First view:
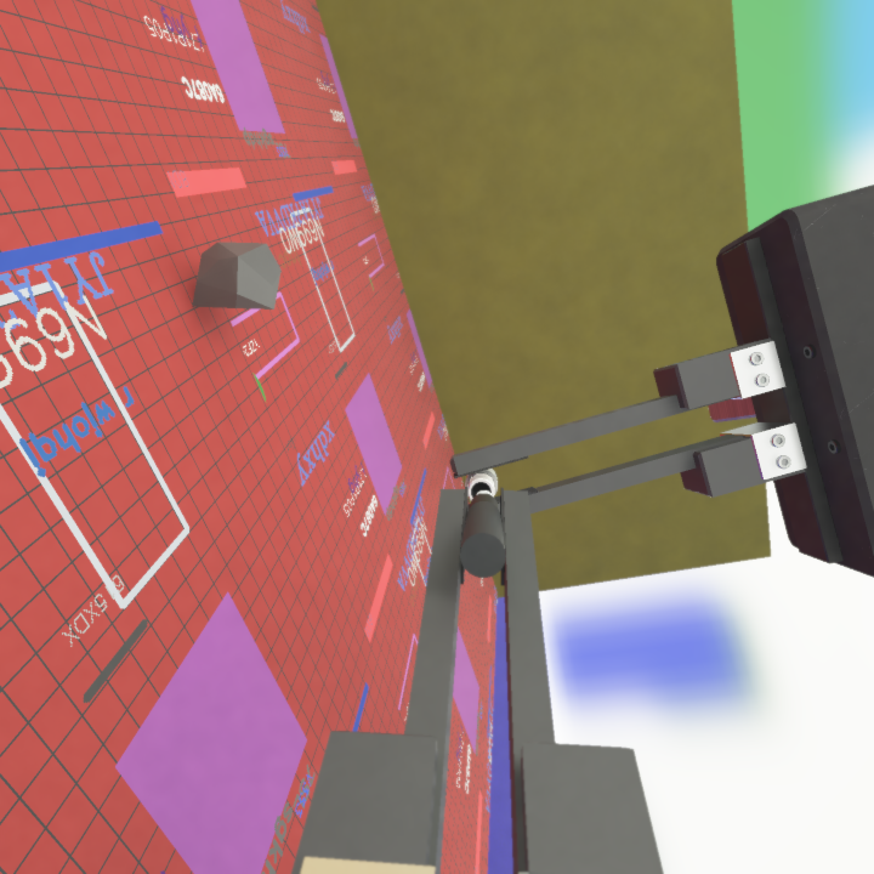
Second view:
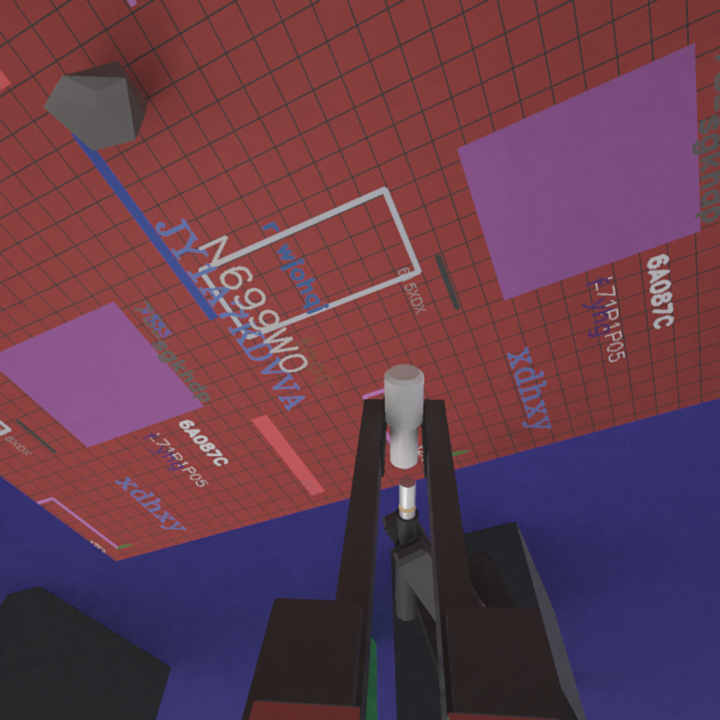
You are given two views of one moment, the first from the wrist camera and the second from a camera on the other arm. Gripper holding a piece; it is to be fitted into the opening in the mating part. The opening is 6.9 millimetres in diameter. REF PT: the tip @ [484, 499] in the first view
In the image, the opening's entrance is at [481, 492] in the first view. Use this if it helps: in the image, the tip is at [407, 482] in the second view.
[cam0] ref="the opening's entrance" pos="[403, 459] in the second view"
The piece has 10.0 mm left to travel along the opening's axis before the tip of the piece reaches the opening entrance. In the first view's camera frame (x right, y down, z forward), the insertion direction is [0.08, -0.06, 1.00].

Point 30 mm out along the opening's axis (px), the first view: [480, 505]
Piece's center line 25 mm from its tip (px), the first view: [483, 512]
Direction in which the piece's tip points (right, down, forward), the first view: [0.08, -0.06, 1.00]
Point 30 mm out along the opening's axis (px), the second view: [403, 518]
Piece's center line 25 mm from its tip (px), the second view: [407, 529]
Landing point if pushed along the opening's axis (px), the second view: [407, 461]
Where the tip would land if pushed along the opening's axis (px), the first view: [484, 494]
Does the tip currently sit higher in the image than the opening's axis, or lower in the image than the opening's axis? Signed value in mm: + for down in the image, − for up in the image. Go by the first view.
1
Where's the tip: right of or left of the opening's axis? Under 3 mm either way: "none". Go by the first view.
none
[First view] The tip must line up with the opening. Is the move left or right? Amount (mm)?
1 mm left
